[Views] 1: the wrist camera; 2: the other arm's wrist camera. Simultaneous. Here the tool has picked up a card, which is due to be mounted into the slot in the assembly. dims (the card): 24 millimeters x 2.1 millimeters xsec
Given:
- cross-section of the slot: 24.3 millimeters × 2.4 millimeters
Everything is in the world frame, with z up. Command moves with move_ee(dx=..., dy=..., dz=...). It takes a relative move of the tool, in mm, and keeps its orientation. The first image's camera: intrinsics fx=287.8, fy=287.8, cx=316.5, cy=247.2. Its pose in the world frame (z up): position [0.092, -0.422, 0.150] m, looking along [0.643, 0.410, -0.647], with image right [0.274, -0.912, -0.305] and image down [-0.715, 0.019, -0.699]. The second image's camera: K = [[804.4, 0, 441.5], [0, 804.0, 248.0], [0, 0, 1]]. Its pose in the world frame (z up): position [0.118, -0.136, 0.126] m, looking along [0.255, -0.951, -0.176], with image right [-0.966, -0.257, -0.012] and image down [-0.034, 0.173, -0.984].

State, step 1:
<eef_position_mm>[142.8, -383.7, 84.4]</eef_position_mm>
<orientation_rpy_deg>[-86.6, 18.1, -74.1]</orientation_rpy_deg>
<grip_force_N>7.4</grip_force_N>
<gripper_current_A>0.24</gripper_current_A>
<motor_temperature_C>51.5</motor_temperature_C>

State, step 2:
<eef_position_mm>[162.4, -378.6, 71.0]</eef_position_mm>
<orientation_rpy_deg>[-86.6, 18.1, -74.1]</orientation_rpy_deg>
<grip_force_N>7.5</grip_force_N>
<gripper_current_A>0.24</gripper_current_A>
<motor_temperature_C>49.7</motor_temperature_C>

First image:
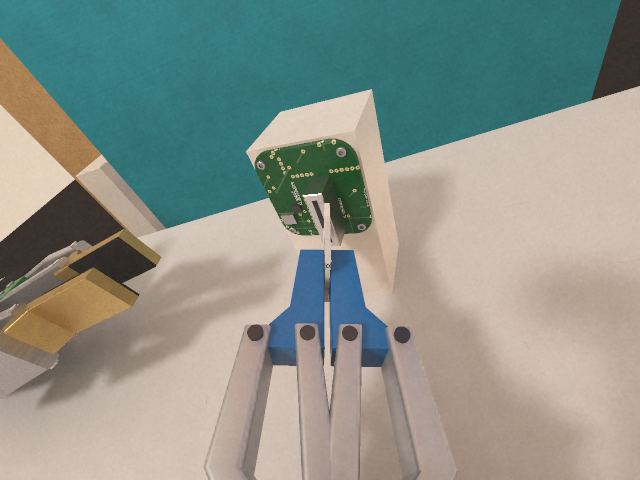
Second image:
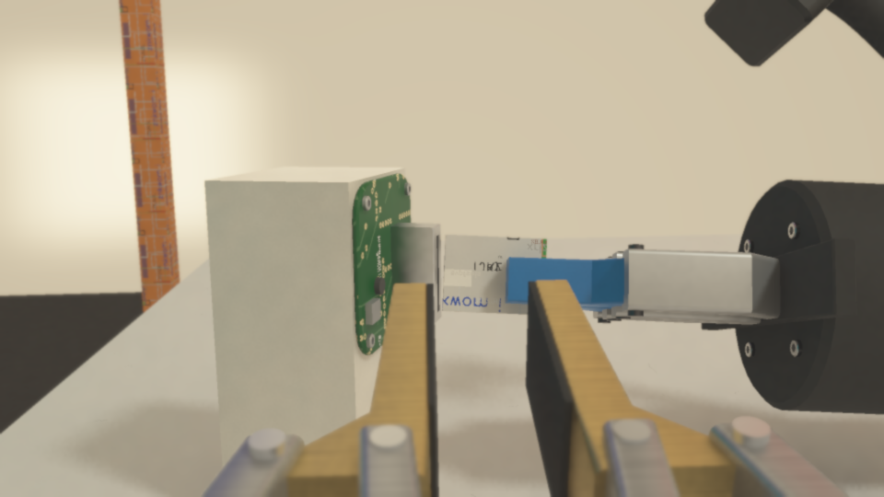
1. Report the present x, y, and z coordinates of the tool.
[162.4, -378.6, 71.0]
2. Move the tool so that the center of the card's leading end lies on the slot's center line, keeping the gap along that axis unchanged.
move_ee(dx=0.0, dy=2.0, dz=0.0)
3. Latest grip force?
7.5 N
